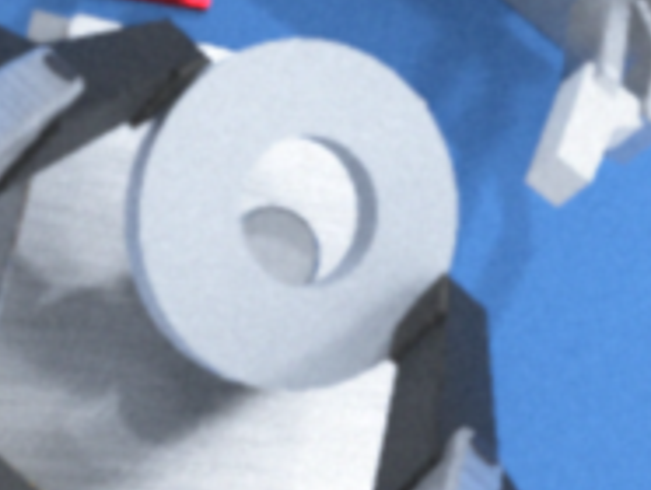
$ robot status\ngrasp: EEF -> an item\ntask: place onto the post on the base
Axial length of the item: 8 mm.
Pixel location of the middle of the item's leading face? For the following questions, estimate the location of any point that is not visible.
[291, 212]
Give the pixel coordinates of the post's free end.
[275, 252]
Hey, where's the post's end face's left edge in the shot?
[233, 247]
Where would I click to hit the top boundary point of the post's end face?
[278, 210]
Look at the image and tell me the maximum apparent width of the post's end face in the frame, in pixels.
85 px
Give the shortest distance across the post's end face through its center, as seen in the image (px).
82 px
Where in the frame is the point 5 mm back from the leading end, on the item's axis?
[304, 211]
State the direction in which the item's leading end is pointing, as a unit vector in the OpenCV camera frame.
[-0.57, 0.12, 0.81]
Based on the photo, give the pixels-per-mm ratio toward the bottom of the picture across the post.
5.6
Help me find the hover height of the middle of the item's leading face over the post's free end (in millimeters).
9 mm
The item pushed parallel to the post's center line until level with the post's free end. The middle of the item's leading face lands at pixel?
[275, 225]
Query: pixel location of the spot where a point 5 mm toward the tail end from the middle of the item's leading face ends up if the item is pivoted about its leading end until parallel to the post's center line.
[299, 204]
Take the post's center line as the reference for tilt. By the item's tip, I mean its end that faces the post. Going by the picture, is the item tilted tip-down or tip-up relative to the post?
tip-up
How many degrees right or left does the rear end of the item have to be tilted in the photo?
10° left.
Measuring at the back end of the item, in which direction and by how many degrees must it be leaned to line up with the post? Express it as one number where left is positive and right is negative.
+10°
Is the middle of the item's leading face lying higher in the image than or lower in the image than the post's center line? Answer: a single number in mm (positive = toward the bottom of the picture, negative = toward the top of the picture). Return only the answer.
-5
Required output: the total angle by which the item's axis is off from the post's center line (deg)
16 degrees
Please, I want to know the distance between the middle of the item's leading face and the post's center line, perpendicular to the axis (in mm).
5 mm
